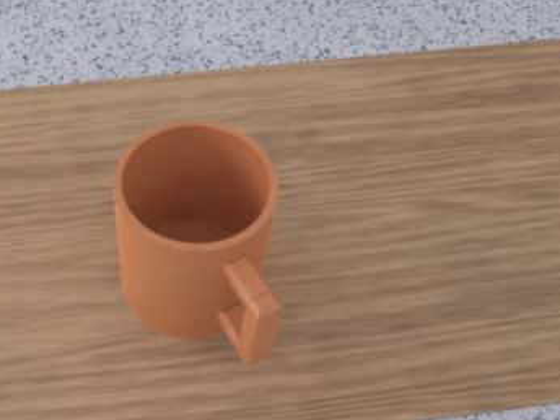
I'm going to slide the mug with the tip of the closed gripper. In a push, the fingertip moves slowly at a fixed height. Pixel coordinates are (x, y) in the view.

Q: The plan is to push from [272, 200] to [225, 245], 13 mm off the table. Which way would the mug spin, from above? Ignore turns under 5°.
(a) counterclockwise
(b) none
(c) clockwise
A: b
